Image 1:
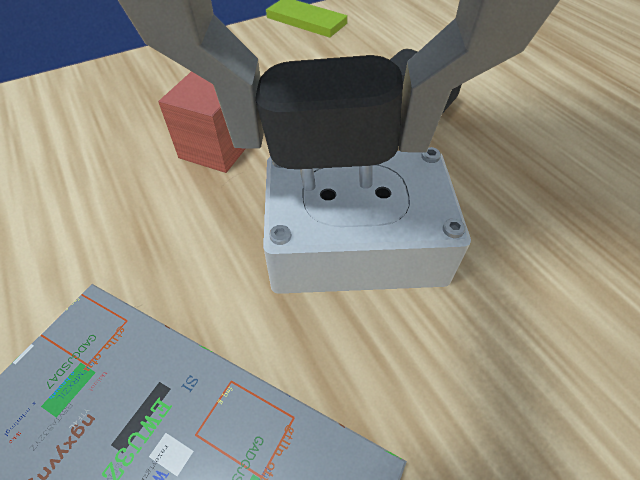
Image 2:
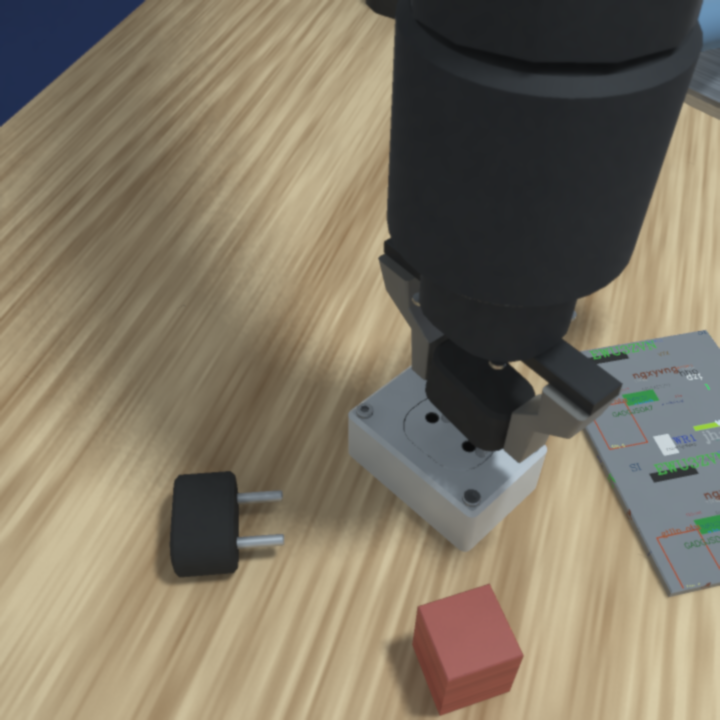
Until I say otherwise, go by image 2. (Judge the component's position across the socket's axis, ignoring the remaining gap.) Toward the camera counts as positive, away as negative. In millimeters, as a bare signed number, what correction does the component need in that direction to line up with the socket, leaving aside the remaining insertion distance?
-3.8

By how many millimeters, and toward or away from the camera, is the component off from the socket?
3.8 mm toward the camera.

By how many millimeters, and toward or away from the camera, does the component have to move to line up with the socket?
3.8 mm away from the camera.

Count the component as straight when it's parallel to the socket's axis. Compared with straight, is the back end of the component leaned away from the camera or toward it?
Toward the camera

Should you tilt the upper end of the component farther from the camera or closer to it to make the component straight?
farther

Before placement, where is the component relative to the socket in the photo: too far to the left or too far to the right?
It's too far to the right.

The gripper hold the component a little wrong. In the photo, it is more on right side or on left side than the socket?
Right side

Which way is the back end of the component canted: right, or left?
It's canted right.

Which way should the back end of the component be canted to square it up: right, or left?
It should be canted left.

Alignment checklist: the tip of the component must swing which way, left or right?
right

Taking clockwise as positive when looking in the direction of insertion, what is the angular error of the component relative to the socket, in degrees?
5°

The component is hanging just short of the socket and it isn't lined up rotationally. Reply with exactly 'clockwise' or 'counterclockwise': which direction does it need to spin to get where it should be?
counterclockwise
